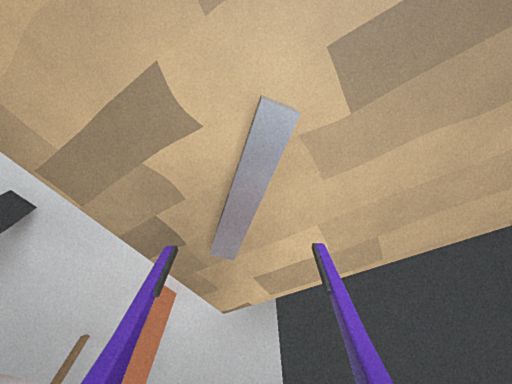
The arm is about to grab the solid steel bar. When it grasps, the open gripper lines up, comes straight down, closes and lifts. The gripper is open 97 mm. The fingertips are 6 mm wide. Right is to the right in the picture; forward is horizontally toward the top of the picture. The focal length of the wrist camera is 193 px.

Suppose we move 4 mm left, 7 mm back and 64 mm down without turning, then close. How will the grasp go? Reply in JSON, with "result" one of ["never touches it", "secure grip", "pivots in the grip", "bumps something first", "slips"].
{"result": "never touches it"}

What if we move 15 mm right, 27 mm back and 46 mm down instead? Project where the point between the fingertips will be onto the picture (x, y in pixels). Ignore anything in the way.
(262, 229)

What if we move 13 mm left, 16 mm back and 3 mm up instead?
(228, 263)

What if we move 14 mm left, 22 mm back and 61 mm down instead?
(234, 214)

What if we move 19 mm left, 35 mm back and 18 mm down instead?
(225, 257)

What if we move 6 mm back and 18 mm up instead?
(243, 273)

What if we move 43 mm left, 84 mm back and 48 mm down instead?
(212, 263)

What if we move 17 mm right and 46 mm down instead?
(265, 207)
